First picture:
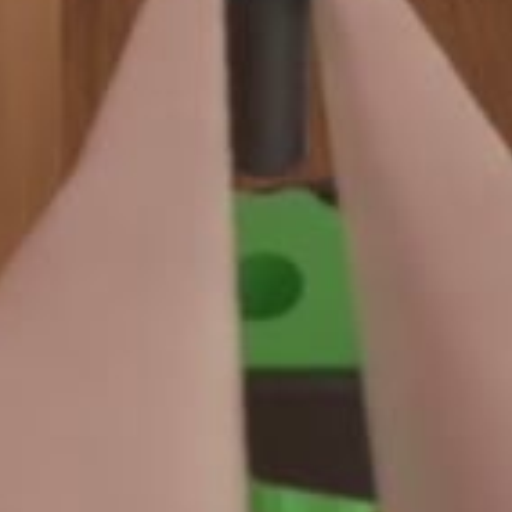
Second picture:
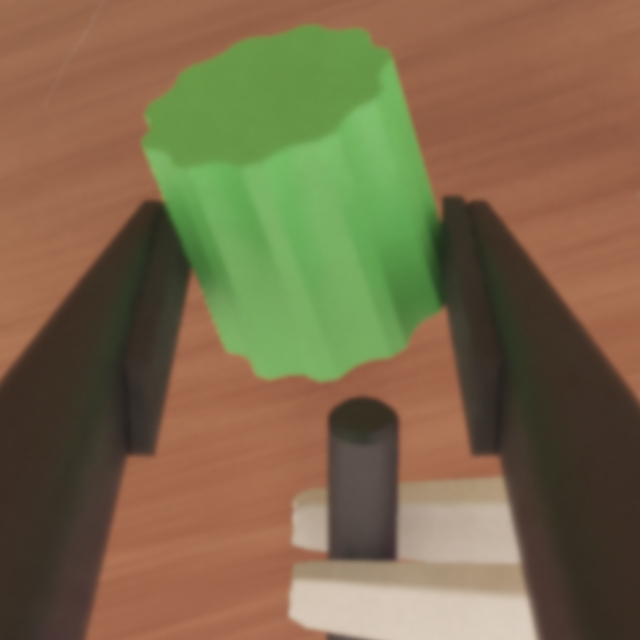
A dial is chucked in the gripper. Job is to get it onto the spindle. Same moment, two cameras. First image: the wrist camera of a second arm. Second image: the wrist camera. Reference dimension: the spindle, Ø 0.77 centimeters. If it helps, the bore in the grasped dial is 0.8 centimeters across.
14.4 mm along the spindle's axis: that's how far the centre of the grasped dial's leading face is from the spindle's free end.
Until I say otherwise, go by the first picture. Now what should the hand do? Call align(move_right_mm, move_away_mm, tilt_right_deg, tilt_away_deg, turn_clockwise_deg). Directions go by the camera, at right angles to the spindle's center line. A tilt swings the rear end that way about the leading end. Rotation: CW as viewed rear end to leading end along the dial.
align(0.0, -3.0, -6, -16, 0)

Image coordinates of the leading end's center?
[259, 286]

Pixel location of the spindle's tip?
[262, 160]

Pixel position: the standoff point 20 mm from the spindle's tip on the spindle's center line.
[259, 358]

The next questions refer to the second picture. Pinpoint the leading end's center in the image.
[335, 292]

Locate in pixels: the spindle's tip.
[363, 414]

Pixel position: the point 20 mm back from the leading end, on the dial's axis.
[277, 126]

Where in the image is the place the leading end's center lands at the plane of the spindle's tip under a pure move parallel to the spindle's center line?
[334, 414]

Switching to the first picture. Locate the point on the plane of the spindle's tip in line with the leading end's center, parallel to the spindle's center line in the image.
[261, 143]
